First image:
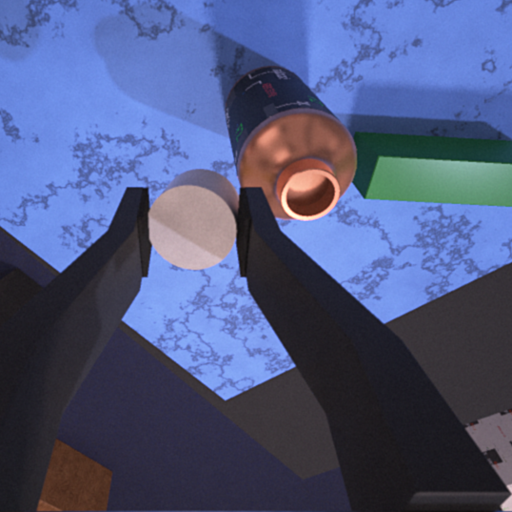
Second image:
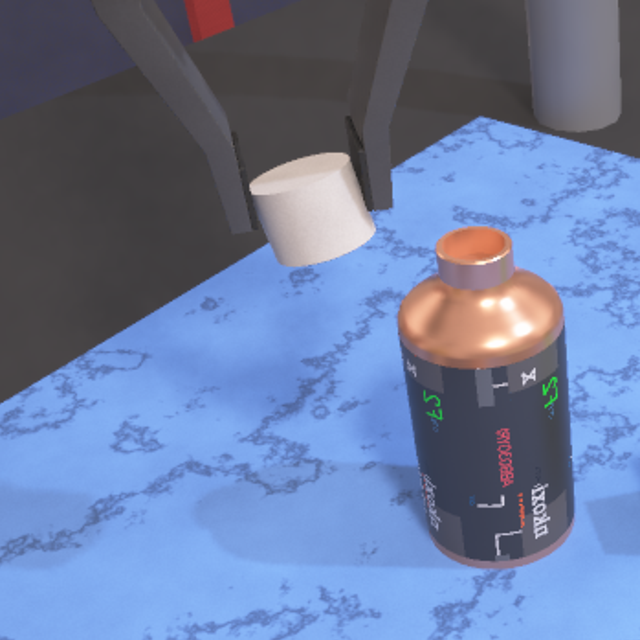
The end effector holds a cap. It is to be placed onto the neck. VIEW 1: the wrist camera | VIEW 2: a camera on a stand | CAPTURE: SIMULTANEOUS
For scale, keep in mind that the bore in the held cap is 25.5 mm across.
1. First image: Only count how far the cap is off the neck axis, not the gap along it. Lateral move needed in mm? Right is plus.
42.0 mm

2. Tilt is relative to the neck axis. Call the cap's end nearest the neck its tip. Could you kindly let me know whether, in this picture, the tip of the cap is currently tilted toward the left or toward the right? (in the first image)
The tip is tilted toward the right.

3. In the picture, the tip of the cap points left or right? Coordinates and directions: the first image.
right

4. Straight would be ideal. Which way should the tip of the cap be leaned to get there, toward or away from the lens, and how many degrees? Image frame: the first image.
Toward the lens, 14°

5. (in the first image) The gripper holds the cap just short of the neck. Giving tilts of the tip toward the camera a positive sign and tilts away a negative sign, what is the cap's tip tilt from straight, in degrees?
-14°

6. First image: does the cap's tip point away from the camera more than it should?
yes
